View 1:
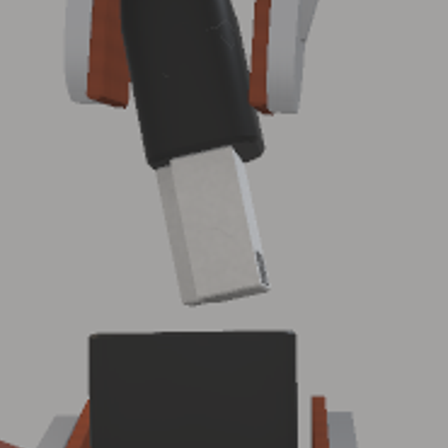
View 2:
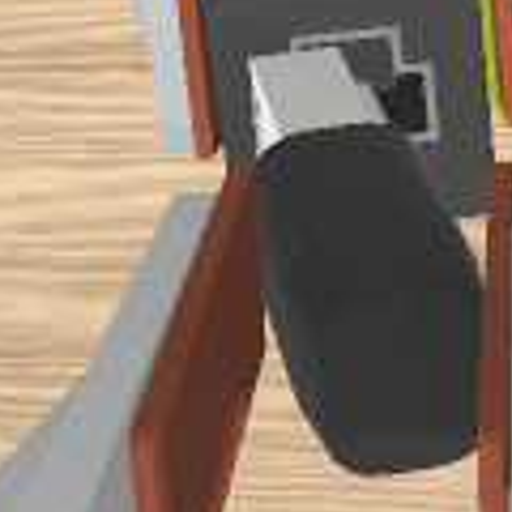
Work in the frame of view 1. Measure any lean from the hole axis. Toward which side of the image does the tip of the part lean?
Right
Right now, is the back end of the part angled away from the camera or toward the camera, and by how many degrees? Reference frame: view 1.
Away from the camera, 2 degrees
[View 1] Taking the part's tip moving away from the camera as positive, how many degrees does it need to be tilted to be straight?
2°
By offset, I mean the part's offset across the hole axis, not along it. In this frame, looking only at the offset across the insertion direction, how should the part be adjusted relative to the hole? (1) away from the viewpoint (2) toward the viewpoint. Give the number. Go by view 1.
1
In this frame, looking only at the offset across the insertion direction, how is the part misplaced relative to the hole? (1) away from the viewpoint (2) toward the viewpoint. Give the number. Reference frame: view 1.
2
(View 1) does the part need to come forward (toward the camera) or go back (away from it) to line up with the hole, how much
back, 1.8 mm
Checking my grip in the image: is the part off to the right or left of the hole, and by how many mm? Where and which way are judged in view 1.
Right, 4.0 mm
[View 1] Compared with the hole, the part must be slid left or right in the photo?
Left
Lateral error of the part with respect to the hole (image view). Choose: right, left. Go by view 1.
Right
